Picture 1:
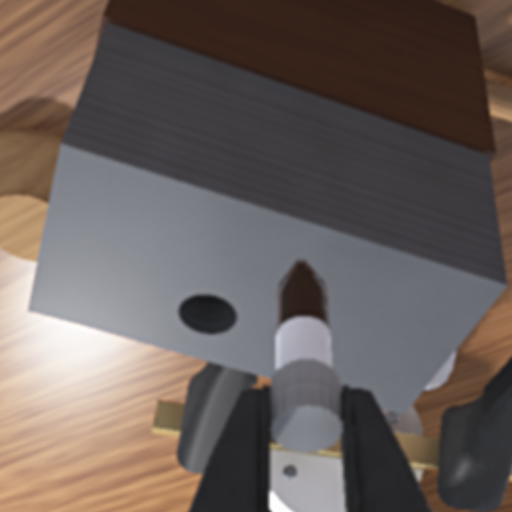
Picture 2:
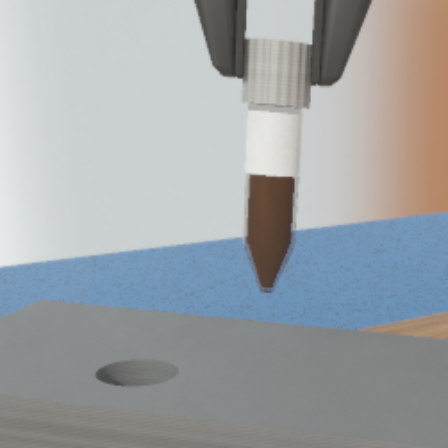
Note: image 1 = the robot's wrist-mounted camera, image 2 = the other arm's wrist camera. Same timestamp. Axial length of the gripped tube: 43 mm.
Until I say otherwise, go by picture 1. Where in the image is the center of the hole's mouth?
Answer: [207, 314]

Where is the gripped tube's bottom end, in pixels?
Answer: [301, 263]

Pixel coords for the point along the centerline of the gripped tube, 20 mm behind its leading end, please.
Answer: [303, 333]

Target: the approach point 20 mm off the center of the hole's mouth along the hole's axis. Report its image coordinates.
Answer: [196, 385]

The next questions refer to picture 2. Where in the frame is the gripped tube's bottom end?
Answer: [266, 291]

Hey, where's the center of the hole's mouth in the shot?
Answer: [137, 372]

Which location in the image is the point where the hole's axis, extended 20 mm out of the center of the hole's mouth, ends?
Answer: [128, 249]

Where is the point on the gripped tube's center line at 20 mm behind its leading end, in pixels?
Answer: [272, 179]

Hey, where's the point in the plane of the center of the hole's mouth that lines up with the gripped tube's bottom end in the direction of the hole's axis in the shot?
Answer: [267, 328]

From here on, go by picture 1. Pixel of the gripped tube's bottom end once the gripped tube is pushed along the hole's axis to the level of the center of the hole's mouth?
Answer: [303, 238]

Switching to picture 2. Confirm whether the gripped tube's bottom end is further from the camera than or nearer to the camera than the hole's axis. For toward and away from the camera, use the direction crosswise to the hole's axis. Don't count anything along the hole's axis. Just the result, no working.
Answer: further

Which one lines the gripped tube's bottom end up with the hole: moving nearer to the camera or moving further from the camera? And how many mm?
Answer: nearer, 22.4 mm

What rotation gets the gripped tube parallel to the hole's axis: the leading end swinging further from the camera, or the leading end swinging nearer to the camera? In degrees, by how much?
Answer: further, 5°

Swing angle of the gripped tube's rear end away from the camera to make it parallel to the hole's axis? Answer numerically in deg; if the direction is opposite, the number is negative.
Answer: -5

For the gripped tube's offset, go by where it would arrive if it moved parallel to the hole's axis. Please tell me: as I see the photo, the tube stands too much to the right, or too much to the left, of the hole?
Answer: Too much to the right

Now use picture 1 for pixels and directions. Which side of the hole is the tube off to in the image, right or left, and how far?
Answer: Right, 17.9 mm

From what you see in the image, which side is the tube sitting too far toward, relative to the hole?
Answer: The right

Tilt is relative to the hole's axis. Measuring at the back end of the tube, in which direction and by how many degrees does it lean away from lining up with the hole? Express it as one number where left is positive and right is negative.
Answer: -3°
